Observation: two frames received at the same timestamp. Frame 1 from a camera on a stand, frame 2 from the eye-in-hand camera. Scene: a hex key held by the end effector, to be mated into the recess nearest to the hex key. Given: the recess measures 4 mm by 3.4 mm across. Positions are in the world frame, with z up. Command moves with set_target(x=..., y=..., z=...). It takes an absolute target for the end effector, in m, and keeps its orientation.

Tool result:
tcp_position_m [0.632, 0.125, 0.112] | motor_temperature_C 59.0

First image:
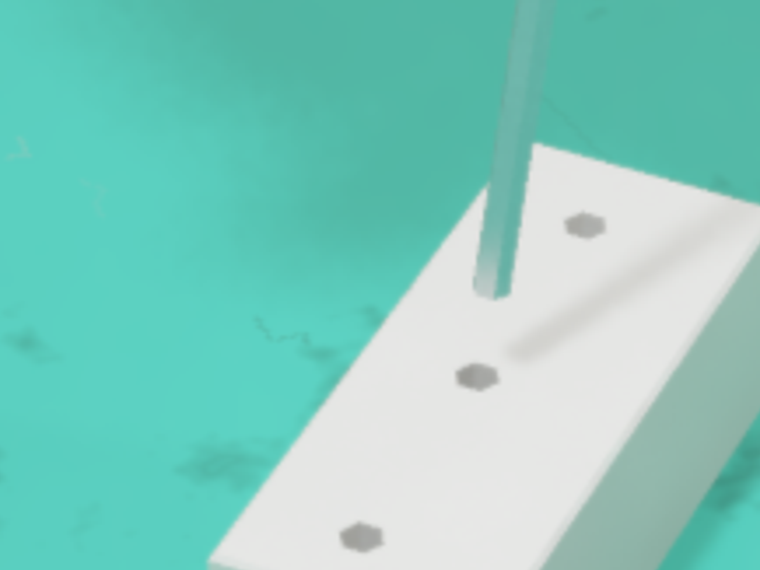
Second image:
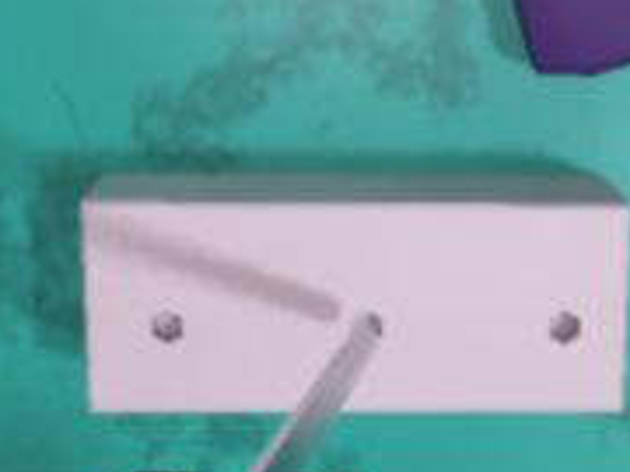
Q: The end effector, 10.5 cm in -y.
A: set_target(x=0.632, y=0.020, z=0.112)
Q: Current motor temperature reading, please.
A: 59.0 C
